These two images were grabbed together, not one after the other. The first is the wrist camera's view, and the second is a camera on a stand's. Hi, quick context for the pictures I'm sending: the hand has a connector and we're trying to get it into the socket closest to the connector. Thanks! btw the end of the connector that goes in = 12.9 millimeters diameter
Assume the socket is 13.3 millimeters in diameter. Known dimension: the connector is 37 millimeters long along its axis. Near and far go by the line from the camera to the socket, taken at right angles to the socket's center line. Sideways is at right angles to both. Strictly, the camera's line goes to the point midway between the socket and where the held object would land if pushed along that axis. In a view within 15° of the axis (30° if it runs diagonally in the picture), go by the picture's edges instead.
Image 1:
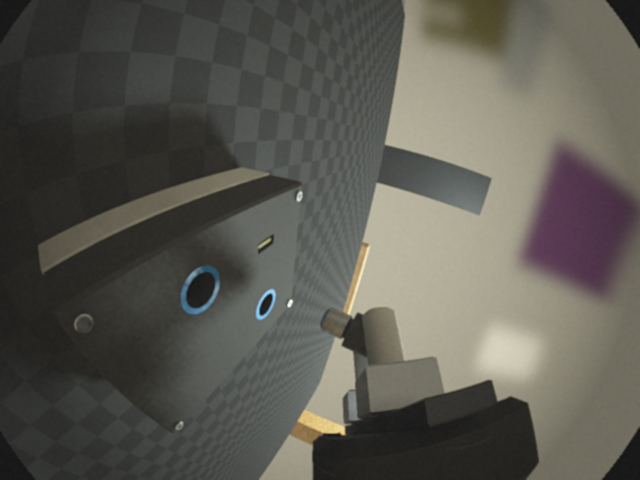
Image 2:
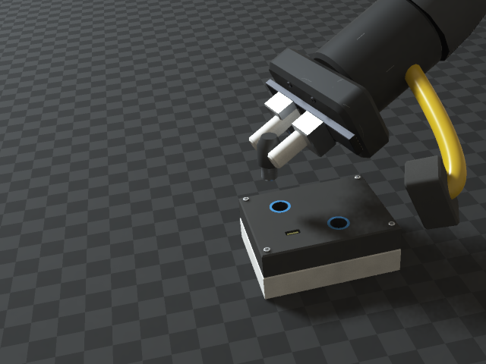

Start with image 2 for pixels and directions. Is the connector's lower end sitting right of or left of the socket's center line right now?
left

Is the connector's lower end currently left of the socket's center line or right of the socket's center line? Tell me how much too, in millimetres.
left, 7 mm

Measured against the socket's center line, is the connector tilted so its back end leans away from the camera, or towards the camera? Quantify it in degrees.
away, 1°

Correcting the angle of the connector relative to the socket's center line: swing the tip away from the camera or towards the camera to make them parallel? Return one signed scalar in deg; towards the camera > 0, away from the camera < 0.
-1

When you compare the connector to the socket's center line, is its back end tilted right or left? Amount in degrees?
right, 3°

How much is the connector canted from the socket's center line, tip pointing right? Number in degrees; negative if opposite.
-3

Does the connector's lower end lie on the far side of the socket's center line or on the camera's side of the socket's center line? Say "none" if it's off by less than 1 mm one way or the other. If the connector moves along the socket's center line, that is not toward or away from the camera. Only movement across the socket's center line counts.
camera's side

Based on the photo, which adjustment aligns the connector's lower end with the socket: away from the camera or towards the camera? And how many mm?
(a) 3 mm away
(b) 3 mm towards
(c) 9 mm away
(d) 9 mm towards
a

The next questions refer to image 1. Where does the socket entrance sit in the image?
[266, 304]

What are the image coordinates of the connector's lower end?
[324, 317]

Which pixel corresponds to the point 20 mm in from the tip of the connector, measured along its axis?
[361, 334]

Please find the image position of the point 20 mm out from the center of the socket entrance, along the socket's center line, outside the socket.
[300, 321]

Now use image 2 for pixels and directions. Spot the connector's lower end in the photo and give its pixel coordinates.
[269, 178]

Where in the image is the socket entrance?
[280, 206]

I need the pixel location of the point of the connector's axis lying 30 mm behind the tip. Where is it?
[269, 144]

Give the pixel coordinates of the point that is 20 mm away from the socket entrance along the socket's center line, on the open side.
[278, 185]

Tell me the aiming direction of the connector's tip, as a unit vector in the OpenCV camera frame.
[0.03, 0.86, 0.51]

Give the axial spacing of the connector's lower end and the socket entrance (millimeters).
30 mm

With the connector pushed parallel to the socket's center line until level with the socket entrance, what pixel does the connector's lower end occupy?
[271, 209]

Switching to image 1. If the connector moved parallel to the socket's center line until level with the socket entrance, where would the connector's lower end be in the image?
[273, 294]

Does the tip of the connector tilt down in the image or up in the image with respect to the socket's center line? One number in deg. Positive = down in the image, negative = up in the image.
-3

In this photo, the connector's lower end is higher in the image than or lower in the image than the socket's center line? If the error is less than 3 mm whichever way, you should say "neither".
higher

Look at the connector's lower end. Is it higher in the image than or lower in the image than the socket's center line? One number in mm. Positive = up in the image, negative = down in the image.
7
